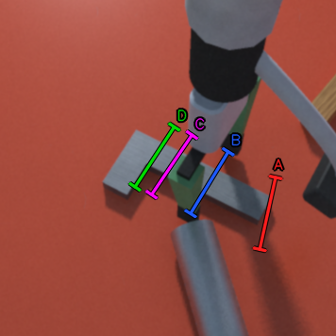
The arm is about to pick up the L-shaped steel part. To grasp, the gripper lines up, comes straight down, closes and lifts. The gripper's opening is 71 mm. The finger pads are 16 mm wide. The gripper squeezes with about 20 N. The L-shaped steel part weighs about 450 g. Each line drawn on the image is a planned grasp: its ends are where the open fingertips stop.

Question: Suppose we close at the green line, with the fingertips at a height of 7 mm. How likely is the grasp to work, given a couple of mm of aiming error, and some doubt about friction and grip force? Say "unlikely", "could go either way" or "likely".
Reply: unlikely
